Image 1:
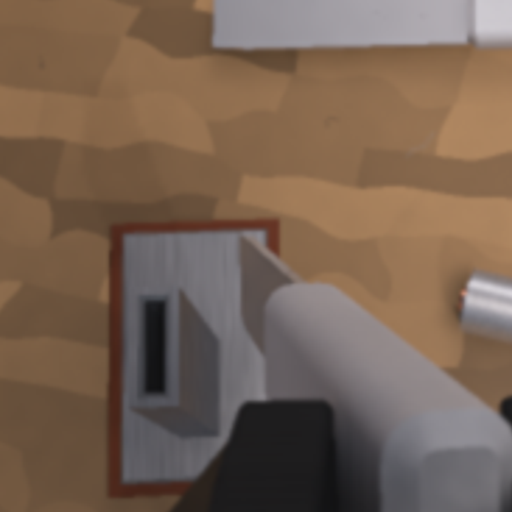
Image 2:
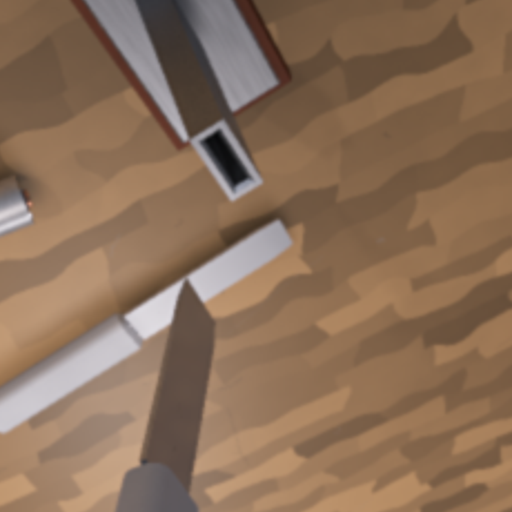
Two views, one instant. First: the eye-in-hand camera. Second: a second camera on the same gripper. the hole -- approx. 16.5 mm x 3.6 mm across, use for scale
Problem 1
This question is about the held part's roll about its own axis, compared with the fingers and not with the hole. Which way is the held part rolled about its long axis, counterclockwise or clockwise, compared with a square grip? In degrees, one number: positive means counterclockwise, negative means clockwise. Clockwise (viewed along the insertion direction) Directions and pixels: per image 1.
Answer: -0.8
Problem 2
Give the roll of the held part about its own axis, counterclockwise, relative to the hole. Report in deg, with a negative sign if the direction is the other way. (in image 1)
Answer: +0.5
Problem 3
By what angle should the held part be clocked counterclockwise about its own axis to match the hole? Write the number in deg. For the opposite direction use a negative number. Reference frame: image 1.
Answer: -0.5
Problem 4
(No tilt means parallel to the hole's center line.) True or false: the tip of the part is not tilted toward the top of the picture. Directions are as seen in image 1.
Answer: False
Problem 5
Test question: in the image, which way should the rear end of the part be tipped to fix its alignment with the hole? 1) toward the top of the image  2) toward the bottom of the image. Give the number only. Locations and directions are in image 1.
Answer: 1
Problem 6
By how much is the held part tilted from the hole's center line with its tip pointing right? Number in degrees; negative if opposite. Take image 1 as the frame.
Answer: -12.7
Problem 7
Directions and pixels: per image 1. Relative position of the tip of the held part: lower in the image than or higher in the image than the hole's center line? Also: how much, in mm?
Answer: higher, 7.1 mm
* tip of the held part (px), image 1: x=242, y=274
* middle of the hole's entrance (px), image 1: x=153, y=346
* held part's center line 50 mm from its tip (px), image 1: x=291, y=332
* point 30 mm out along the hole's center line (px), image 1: x=119, y=314
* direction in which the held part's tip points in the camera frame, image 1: [-0.28, -0.13, 0.95]
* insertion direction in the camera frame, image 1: [-0.07, 0.22, 0.97]
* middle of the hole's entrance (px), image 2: x=227, y=162
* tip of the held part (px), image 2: x=200, y=301
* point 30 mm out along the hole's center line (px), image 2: x=265, y=251
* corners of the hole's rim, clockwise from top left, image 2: x=204, y=141, x=218, y=133, x=249, y=181, x=236, y=189
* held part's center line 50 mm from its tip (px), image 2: x=170, y=452
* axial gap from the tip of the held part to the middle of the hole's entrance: 27.3 mm
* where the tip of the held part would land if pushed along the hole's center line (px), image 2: x=172, y=219
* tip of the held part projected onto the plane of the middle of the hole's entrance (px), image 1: x=258, y=307
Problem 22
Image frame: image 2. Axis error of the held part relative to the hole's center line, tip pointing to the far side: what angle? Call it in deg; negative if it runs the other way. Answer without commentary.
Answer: +18.2
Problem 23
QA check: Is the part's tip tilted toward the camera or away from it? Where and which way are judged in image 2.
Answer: The tip is tilted 18.2° away from the camera.
